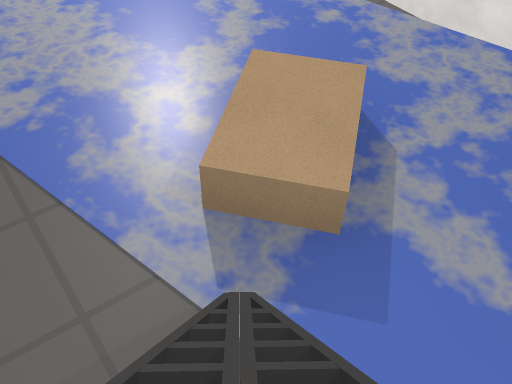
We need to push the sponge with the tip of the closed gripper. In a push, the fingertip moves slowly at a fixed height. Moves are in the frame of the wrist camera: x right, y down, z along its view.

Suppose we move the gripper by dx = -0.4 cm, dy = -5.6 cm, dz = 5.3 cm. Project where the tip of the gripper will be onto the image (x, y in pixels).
(234, 150)

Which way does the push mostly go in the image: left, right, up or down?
up

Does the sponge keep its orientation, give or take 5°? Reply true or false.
false
